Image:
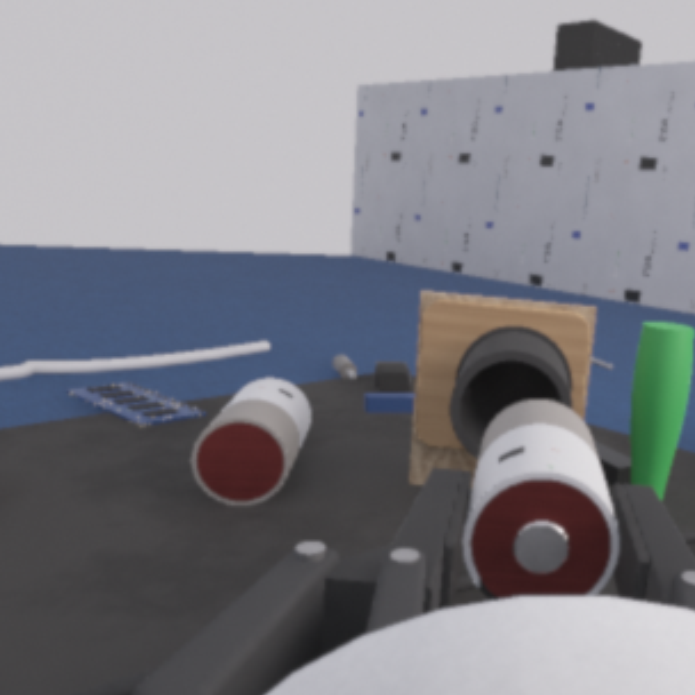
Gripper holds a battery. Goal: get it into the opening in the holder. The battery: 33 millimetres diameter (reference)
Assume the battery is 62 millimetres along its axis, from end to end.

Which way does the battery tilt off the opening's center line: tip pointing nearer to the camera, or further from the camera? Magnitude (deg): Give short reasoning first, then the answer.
If it were straight, the battery would be seen about 18° from end-on
It's seen about 18° from end-on
Its rear end leans 18 - 18 = 0°
Final answer: 0 degrees
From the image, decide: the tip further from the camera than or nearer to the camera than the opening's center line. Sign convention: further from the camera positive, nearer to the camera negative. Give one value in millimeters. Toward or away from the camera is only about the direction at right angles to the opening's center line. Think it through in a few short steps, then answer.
Tip at (537, 454), opening at (511, 410)
Gap along the axis ≈ 32.4 mm
Pushed straight in, it lands at (536, 423)
Its miss has a component of 12.3 px further from the camera
Scale that way ≈ 2.9 px/mm
Offset = 12.3 / 2.9 = 4.2 mm
Final answer: 4.2
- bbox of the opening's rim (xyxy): [459, 360, 562, 459]
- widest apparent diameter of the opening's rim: 103 px
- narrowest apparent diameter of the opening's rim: 99 px
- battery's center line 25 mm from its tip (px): (538, 484)
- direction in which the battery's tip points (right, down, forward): [-0.02, -0.20, 0.98]
